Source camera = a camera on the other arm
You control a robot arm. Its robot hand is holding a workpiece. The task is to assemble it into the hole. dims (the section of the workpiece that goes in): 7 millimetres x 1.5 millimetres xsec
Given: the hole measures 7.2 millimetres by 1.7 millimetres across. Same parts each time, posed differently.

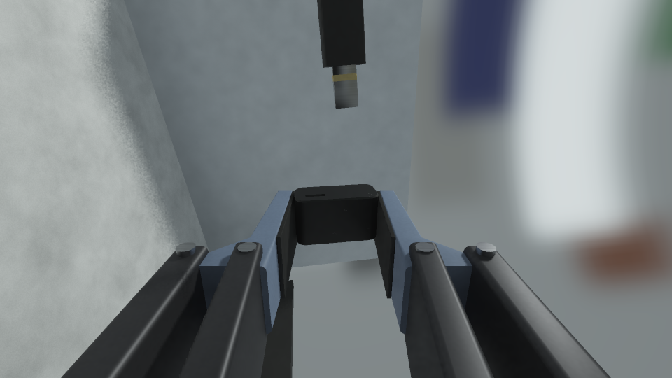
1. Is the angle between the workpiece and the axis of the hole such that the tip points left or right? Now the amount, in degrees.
Right, 4.8 deg
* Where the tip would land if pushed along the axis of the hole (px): [344, 203]
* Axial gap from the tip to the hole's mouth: 32.0 mm

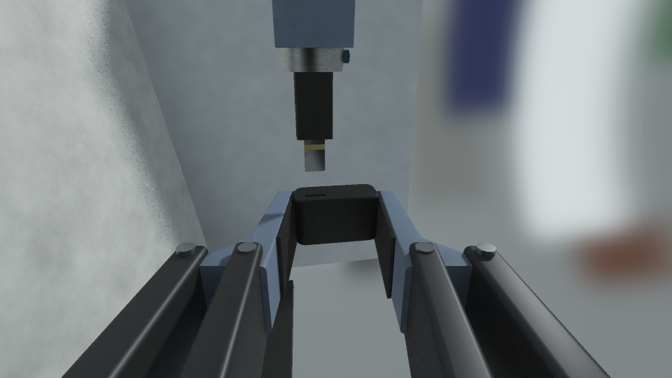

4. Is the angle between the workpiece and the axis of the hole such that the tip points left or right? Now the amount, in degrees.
0.0 deg

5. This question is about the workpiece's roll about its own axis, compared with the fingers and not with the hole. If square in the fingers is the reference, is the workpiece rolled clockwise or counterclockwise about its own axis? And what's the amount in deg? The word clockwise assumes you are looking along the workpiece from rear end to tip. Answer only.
0.0 deg
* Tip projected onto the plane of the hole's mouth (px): [315, 195]
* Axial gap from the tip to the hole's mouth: 9.4 mm
